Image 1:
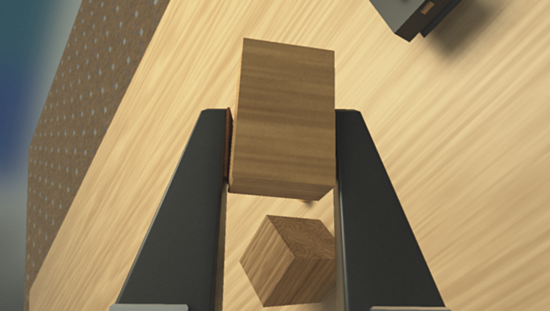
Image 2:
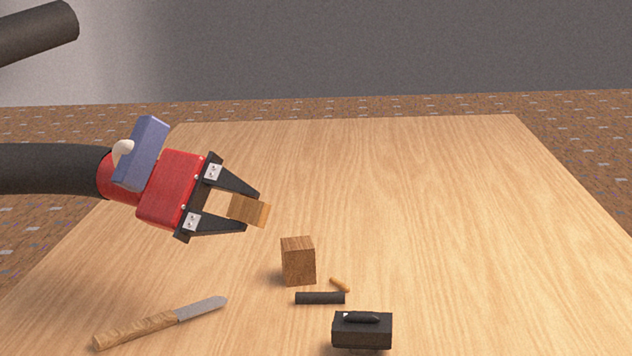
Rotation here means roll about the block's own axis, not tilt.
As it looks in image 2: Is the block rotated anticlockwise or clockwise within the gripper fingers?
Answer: anticlockwise
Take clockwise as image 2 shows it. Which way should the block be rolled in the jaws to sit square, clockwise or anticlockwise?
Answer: clockwise
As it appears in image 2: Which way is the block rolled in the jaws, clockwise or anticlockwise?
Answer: anticlockwise
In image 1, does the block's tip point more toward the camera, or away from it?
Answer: away
